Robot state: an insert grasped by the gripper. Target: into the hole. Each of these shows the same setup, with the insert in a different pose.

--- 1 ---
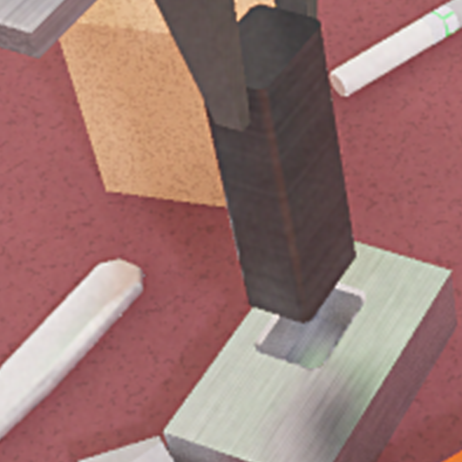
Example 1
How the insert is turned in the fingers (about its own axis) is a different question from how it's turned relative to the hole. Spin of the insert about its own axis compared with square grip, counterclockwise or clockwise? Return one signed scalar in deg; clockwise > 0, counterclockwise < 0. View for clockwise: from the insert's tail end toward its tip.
0.4
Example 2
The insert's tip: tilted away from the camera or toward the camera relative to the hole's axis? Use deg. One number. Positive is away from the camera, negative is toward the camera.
-0.8
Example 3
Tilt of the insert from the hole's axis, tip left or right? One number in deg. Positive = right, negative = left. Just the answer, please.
-0.6
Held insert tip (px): (303, 277)

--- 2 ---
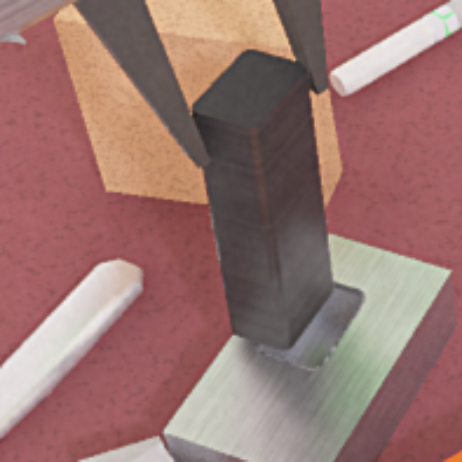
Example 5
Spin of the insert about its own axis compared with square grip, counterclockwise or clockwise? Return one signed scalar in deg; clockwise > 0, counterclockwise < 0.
-28.7
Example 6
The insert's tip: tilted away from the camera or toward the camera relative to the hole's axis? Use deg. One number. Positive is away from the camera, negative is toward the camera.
-2.5
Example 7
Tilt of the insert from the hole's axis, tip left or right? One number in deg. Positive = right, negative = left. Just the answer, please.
-2.5
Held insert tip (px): (283, 309)

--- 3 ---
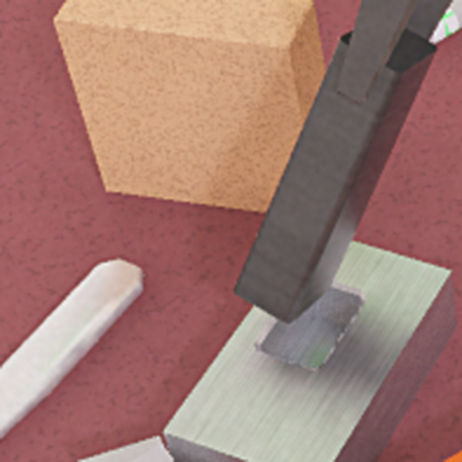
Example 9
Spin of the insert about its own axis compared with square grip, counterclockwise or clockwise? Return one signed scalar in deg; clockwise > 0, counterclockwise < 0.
0.0
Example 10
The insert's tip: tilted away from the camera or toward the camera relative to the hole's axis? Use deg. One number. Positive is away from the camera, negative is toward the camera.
-10.3
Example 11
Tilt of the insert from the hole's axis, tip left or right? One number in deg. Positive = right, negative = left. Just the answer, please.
-29.1
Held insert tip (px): (282, 288)

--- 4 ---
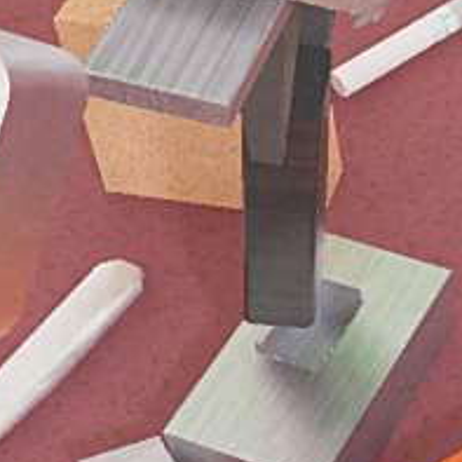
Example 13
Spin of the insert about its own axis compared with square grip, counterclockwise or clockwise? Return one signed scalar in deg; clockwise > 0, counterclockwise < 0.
-11.1
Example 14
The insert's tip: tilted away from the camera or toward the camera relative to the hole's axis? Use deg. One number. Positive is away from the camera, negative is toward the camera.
4.2
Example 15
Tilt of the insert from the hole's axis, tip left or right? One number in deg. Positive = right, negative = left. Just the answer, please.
-7.8
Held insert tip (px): (285, 286)
